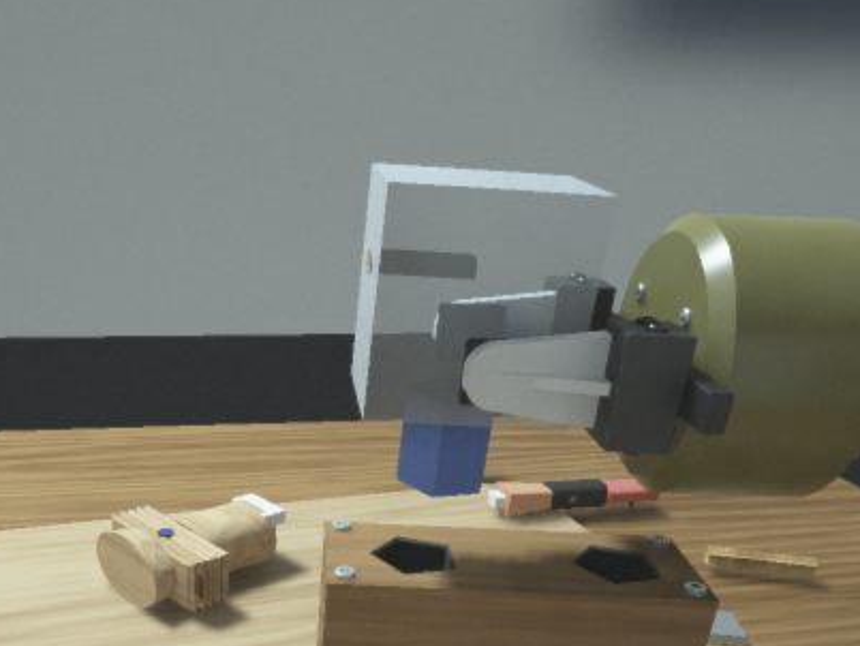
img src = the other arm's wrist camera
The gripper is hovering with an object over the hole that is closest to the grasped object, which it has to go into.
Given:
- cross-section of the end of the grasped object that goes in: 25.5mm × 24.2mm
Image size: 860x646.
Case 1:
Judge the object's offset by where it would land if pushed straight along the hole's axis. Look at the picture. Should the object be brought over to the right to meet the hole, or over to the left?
left
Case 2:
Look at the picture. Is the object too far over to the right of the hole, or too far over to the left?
right
